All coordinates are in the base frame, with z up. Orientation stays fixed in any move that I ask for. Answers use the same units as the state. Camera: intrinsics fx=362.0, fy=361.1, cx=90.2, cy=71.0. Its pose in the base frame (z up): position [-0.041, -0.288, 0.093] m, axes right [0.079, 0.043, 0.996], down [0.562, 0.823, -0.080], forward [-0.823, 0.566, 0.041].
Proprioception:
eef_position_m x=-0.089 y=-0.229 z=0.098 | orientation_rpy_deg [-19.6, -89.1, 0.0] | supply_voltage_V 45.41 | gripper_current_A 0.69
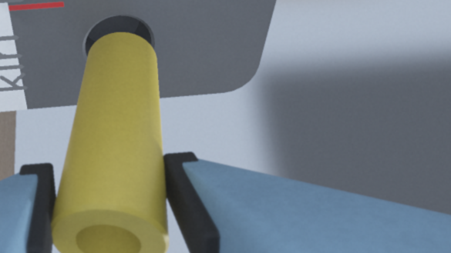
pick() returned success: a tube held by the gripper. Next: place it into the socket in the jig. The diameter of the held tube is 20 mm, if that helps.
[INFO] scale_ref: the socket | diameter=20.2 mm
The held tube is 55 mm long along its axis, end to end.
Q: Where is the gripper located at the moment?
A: x=-0.089 y=-0.229 z=0.098
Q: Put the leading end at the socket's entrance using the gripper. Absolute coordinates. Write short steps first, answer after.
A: Now at x=-0.089 y=-0.229 z=0.098
Move by x=-0.006 y=-0.001 z=0.000
x: -0.089 - 0.006 = -0.095
y: -0.229 - 0.001 = -0.230
z: 0.098 + 0.000 = 0.098
Final answer: x=-0.095 y=-0.230 z=0.098
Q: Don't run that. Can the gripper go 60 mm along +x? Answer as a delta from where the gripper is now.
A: x=0.060 y=0.000 z=0.000
